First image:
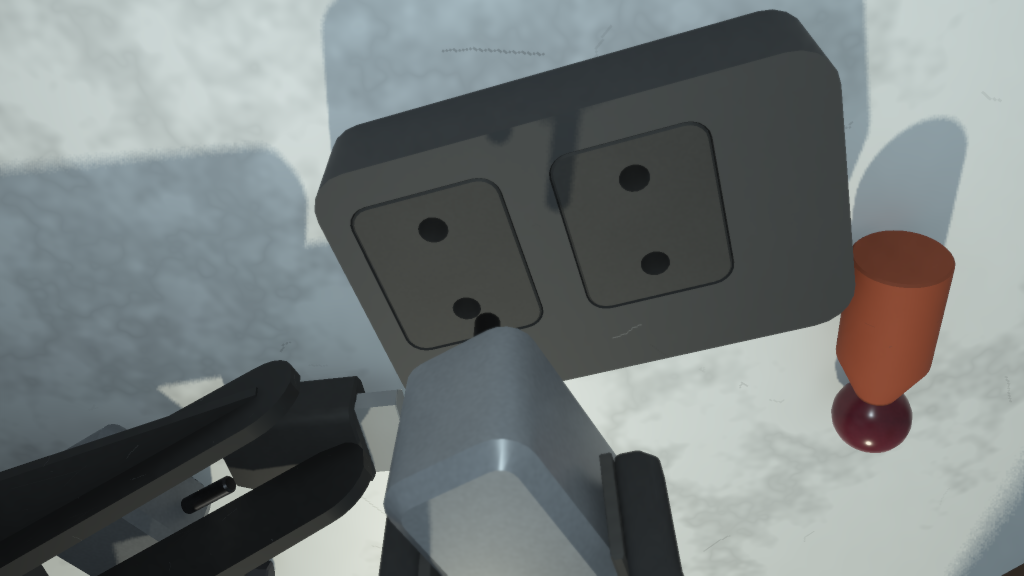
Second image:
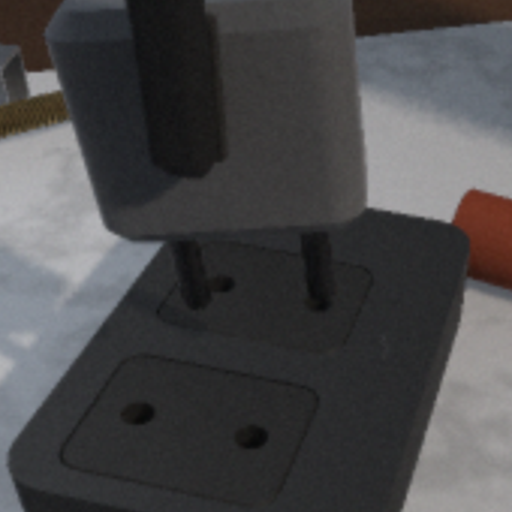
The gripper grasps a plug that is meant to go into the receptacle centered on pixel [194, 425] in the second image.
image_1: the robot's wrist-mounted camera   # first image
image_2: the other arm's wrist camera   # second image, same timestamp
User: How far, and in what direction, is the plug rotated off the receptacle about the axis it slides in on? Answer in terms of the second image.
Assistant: 15 degrees counterclockwise
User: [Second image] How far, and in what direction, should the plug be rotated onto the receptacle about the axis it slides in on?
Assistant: 15 degrees clockwise
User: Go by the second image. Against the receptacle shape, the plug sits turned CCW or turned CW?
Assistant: CCW
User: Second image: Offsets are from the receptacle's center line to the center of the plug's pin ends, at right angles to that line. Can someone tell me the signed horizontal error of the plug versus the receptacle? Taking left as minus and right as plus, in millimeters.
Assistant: +12 mm
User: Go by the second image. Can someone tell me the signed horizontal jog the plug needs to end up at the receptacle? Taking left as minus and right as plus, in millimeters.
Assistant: -12 mm
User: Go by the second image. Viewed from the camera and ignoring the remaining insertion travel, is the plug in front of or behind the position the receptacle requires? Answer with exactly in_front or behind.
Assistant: behind
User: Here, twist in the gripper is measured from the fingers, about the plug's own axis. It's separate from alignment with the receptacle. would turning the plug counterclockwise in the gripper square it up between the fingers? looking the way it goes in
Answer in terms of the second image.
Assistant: no
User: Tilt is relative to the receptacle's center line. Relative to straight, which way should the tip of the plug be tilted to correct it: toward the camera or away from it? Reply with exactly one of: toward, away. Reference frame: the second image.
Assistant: away
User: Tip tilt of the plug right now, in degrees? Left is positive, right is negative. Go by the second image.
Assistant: -6°
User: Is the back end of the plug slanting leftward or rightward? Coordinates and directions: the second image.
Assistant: It slants leftward.
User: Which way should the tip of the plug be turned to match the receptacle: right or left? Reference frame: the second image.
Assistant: Left
